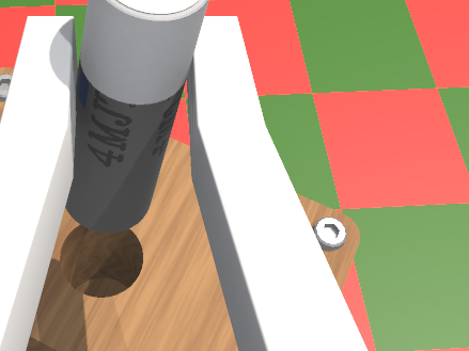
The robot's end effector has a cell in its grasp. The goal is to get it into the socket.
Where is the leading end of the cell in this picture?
x=106, y=192
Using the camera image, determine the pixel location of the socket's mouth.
x=101, y=256
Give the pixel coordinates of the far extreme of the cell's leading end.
x=106, y=154
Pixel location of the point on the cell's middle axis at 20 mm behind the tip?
x=121, y=119
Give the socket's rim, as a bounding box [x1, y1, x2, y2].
[60, 218, 143, 297]
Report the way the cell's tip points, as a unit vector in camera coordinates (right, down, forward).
[-0.13, 0.69, 0.72]
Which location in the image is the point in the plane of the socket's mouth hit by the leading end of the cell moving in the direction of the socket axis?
x=105, y=271
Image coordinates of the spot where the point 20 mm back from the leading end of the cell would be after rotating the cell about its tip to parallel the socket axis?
x=106, y=121
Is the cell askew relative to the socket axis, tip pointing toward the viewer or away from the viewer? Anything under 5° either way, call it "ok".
ok
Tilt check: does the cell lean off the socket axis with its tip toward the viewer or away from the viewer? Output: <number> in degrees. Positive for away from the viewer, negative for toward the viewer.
-1.2
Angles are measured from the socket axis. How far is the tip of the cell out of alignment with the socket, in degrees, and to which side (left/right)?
6.1 degrees, left
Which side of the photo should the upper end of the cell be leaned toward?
The left.
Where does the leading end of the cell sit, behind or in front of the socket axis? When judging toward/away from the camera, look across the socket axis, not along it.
in front
